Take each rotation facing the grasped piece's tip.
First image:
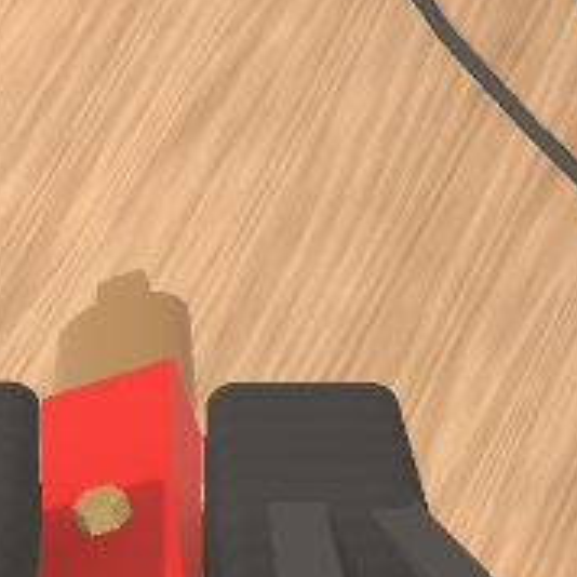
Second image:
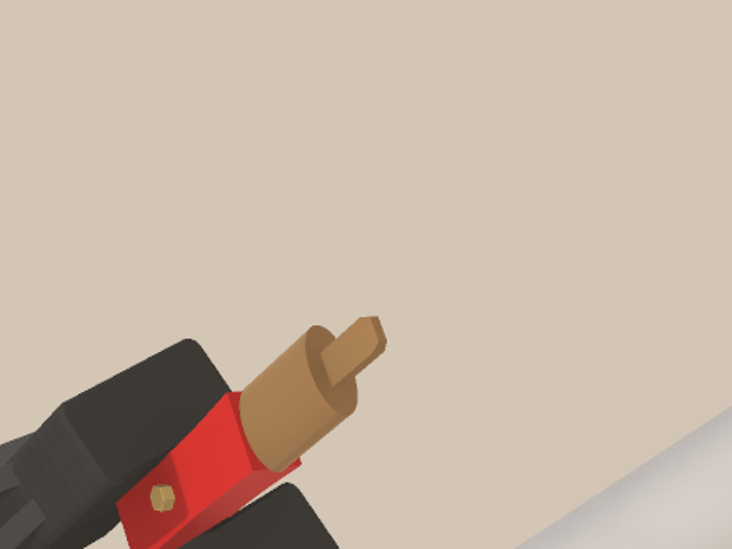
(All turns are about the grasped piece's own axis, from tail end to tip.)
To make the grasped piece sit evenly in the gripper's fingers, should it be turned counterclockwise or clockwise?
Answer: counterclockwise
